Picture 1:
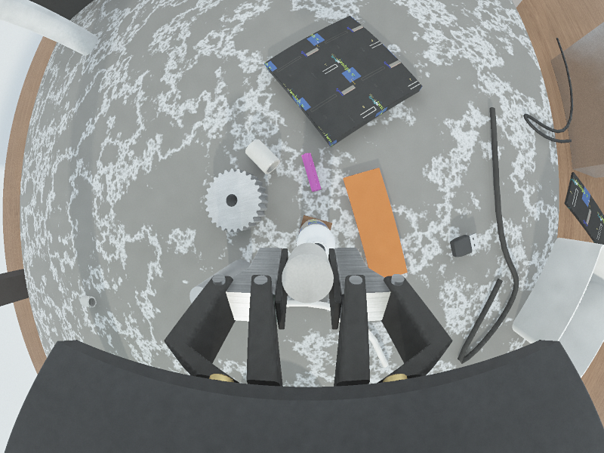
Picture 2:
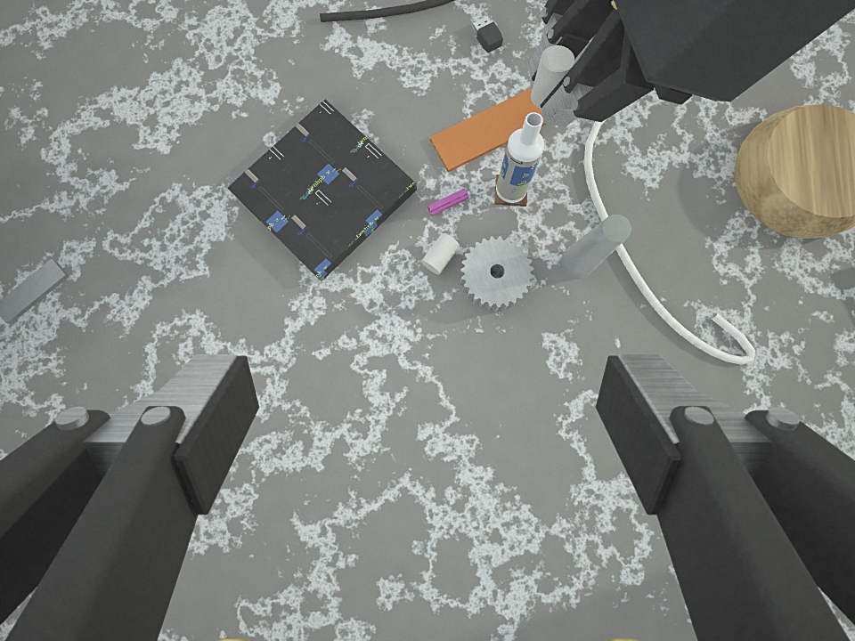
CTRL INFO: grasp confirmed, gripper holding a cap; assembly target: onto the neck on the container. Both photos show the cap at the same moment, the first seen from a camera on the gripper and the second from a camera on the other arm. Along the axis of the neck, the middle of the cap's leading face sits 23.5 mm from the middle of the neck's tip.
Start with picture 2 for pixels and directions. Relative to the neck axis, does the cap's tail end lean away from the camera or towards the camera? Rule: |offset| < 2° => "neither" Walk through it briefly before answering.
If it were straight, the cap would be seen about 44° from end-on
It's seen about 43° from end-on
Its tail end leans 44 - 43 = 1° towards the camera, so its leading end points away from the camera
=> neither
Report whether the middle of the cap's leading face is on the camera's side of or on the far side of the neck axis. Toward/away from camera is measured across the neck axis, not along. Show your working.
Leading end at x=545, y=97, neck at x=534, y=119
Gap along the axis ≈ 23.5 mm
Pushed straight on, it lands at x=536, y=125
Its miss has a component of 5.2 px towards the camera
Scale that way ≈ 1.33 px/mm
Offset = 5.2 / 1.33 = 3.9 mm
=> camera's side
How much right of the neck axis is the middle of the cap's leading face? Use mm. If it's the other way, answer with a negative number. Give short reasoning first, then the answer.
Leading end at x=545, y=97, neck at x=534, y=119
Gap along the axis ≈ 23.5 mm
Pushed straight on, it lands at x=536, y=125
Its miss has a component of 3.5 px right
Scale that way ≈ 1.6 px/mm
Offset = 3.5 / 1.6 = 2.2 mm
=> +2.2
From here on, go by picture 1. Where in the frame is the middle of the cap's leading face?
x=308, y=261
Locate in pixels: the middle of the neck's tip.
x=317, y=251
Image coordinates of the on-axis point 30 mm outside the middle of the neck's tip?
x=319, y=265
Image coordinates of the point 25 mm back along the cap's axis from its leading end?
x=307, y=277
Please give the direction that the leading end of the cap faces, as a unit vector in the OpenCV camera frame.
[0.01, -0.08, 1.00]
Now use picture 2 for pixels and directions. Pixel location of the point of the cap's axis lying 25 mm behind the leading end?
x=556, y=61
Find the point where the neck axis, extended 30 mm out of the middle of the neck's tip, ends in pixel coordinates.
x=546, y=82
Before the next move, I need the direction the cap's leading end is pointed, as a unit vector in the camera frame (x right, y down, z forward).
[0.02, 0.26, 0.97]
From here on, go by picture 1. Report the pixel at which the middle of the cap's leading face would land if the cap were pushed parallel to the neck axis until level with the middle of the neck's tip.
x=308, y=251
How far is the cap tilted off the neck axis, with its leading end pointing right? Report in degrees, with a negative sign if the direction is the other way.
0
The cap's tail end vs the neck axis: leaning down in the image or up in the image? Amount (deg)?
up, 1°
